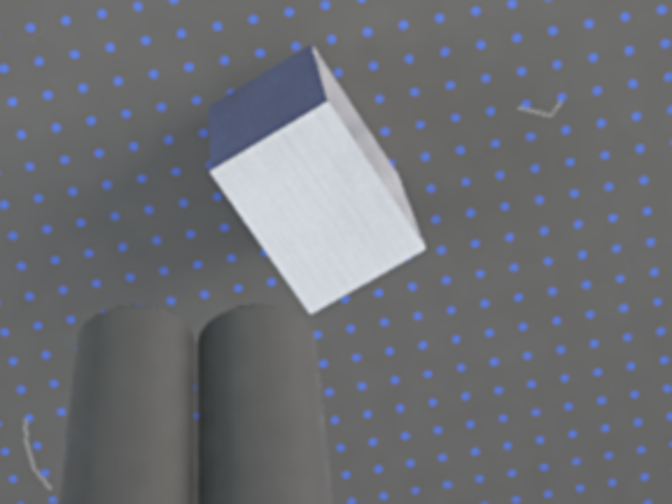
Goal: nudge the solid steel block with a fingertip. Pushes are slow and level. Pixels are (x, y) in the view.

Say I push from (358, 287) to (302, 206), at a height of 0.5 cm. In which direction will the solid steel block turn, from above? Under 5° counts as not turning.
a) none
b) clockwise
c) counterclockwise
b
